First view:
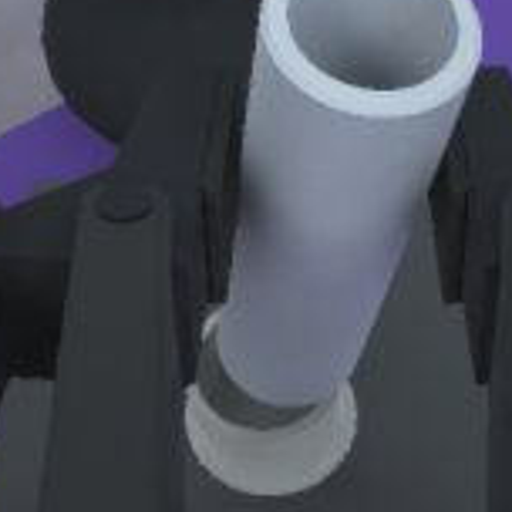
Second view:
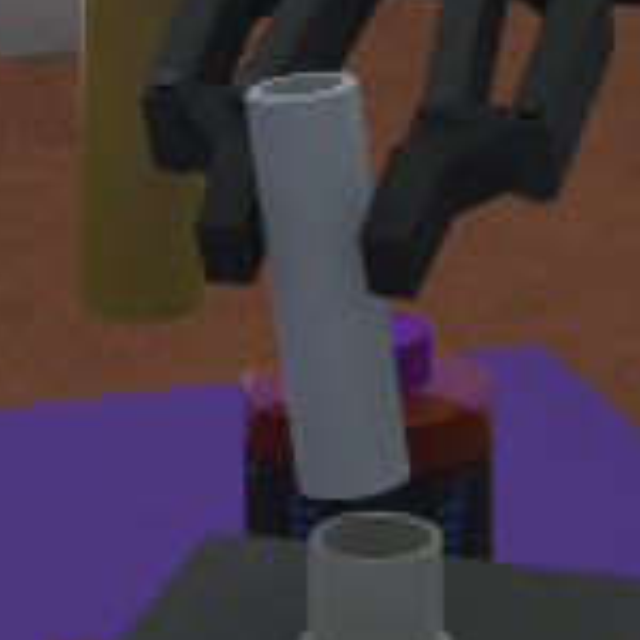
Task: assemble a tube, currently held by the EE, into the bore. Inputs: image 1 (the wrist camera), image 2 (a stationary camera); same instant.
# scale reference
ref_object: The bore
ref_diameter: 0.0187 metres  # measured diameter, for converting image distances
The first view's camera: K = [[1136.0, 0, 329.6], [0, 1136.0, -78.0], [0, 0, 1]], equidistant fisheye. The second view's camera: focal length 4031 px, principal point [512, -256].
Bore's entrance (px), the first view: [263, 367]
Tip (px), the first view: [288, 341]
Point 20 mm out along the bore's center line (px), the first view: [253, 305]
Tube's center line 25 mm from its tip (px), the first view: [311, 255]
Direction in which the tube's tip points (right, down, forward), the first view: [-0.13, 0.69, 0.71]
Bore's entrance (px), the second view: [376, 536]
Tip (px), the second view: [354, 480]
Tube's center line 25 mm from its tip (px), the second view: [334, 334]
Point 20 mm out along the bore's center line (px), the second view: [376, 421]
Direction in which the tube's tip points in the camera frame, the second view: [0.12, 0.98, 0.14]
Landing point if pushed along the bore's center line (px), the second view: [353, 534]
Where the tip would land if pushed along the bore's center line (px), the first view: [291, 367]
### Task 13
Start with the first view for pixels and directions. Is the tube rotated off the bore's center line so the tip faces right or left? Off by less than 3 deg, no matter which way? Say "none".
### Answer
Left
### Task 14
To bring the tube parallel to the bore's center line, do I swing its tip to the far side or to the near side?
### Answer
Near side
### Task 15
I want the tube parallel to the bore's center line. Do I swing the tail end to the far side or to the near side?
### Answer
Far side
